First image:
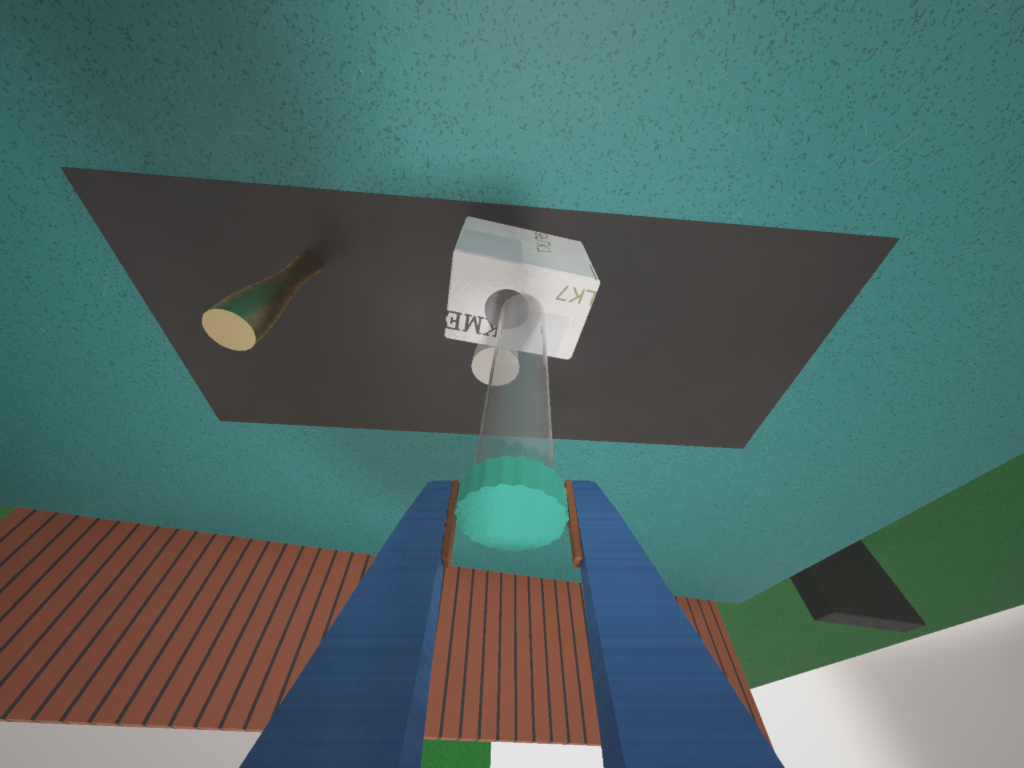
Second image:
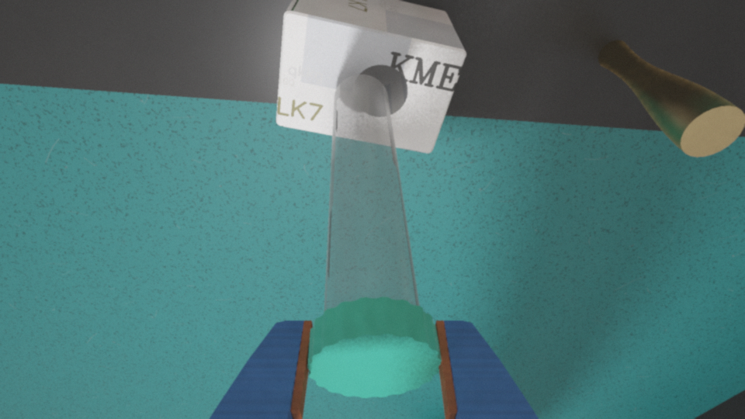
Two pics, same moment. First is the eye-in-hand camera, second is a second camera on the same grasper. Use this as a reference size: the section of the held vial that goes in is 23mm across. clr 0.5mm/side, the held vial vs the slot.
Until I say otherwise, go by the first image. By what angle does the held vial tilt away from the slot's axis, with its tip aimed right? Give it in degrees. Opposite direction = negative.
3
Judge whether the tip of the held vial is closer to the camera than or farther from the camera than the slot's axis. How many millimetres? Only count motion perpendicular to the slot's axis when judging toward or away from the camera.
Closer, 0.4 mm
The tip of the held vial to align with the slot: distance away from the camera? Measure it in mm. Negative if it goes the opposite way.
0.4
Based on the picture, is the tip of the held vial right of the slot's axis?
Yes
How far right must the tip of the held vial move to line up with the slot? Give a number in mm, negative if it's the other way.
-8.4
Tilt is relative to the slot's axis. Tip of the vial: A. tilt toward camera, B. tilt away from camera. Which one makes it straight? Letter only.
A
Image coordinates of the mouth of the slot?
(506, 310)
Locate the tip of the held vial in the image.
(522, 314)
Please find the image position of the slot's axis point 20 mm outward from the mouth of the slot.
(506, 329)
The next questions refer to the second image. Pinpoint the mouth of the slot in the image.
(380, 91)
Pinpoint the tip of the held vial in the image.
(361, 98)
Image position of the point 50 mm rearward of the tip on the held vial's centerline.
(364, 170)
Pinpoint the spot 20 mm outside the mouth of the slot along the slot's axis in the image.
(381, 112)
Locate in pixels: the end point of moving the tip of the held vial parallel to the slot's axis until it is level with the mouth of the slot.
(361, 93)
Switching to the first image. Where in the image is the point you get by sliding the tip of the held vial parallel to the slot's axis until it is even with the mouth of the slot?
(522, 309)
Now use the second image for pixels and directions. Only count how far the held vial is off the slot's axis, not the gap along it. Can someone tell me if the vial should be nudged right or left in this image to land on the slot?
It should be nudged right.
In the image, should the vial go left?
No
